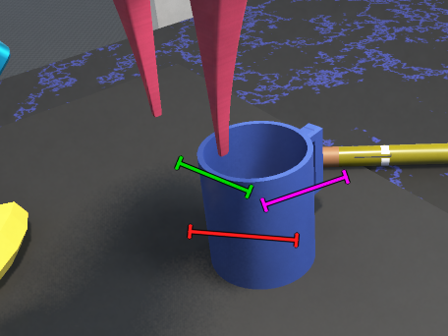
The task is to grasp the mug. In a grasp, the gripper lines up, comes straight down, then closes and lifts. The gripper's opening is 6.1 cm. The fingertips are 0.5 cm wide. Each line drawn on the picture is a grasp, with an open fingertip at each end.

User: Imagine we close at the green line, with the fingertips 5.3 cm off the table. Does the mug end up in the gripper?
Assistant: Yes.
